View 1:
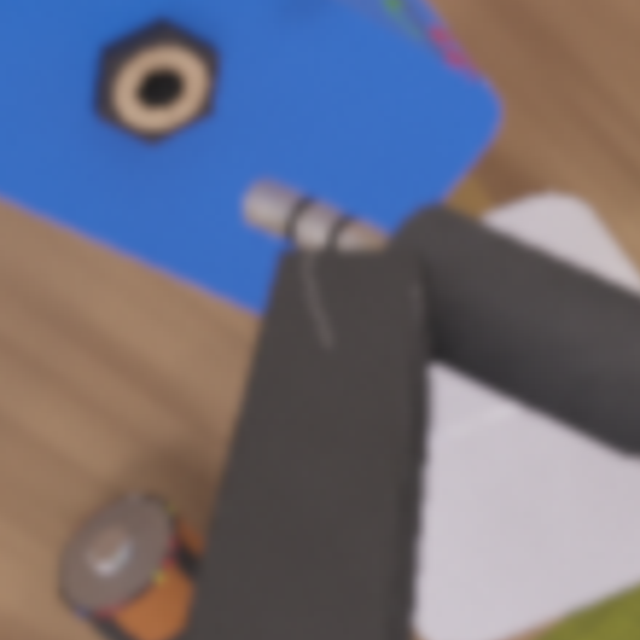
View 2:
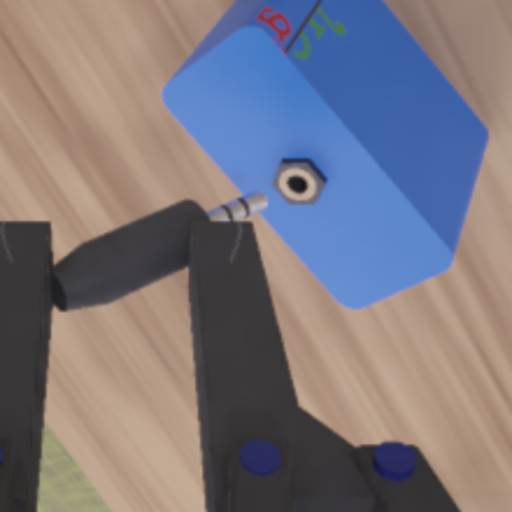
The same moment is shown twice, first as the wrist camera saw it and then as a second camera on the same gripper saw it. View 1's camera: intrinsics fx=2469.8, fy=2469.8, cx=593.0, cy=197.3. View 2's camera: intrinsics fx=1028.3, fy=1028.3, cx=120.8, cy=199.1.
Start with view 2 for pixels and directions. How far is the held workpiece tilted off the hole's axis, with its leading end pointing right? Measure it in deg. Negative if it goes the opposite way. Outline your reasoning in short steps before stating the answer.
Leading end at [262, 198]
30 mm back along its center line: [113, 265]
If it were straight, that would be at [198, 311]
The difference has a component of 98.4 px left
At about 6.75 px/mm, that's 98.4 / 6.75 = 14.6 mm
Its rear end leans asin(14.6 / 30) = 29° that way, so its leading end points right
So: +29

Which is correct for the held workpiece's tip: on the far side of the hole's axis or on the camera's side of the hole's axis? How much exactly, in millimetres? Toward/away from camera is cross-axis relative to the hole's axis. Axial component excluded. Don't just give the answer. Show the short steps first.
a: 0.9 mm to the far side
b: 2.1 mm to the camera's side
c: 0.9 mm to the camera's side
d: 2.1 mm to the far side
View 2: leading end at [262, 198], hole at [297, 184]
View 1: leading end at [254, 198], hole at [160, 88]
Let g be the gap along the axis, d the offset away from view 2's camera, and s the offset to the right in view 2
s ≈ -4.0 mm
In view 2 it looks 4.8 mm out along the axis: 0.6 g + 0.8 d + 0.01 s = 4.8
In view 1 it looks 9.6 mm out along the axis: 0.58 g - 0.66 d - 0.47 s = 9.6
Solving: g = 10.9 mm, d = -2.1 mm
So: b
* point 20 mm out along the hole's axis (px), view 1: [247, 246]
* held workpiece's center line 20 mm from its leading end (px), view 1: [485, 305]
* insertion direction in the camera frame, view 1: [-0.41, -0.55, 0.73]
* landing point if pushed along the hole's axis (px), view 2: [281, 164]
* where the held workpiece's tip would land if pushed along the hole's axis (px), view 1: [208, 115]

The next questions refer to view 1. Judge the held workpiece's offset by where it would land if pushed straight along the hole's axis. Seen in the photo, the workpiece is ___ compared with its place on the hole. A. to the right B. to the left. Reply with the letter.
A

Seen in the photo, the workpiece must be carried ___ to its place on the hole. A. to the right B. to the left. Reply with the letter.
B
